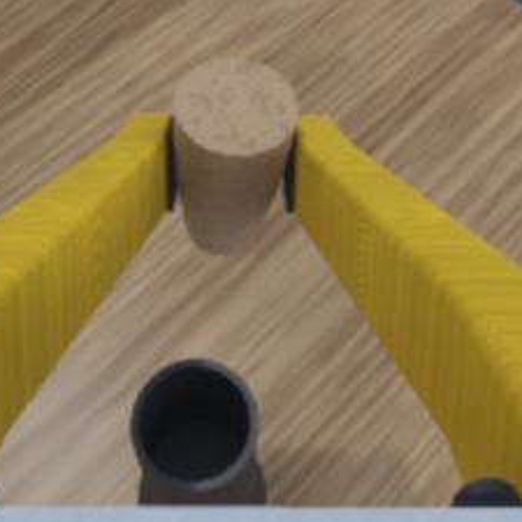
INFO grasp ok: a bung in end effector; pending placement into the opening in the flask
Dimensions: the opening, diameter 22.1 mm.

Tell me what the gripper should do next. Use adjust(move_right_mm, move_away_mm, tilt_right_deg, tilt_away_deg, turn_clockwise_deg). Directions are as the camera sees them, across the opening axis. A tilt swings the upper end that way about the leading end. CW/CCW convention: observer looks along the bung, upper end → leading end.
adjust(-7.3, -42.5, -4, -5, 0)

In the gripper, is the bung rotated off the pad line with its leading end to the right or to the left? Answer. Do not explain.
Left
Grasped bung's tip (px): (222, 223)
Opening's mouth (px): (194, 422)
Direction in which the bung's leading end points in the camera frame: [-0.09, 0.62, 0.78]
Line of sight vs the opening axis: 14.3°

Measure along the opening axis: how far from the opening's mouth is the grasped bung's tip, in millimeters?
Can't tell exactly from nearly end-on: roughly 0 to 8 mm. A side view would settle it.
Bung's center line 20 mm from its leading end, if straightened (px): (222, 179)
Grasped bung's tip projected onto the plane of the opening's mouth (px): (222, 225)
